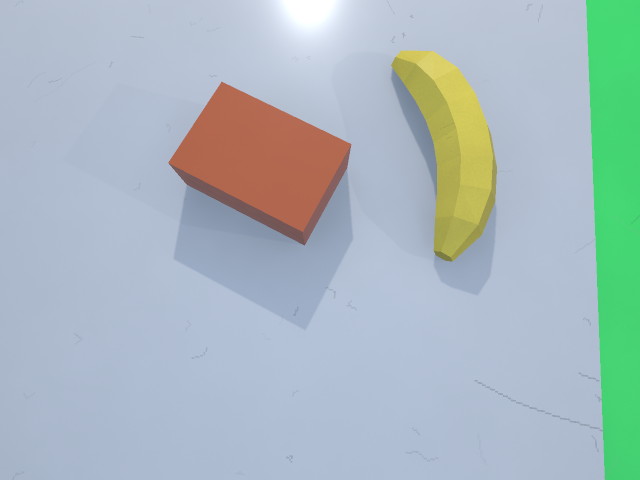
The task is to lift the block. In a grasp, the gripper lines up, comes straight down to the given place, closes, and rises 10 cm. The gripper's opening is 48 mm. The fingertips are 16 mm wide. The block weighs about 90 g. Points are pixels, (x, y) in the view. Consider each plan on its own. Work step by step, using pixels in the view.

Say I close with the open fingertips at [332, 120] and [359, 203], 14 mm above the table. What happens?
Way in: clear.
The fingers overlap it by 15 mm from their tips.
They meet a corner or a slope.
That's too steep for friction to hold.
Answer: It slips out as the fingers close.

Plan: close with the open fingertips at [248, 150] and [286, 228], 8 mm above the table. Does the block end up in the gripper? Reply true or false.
Way in: a finger hits the block at [235, 108].
Answer: false
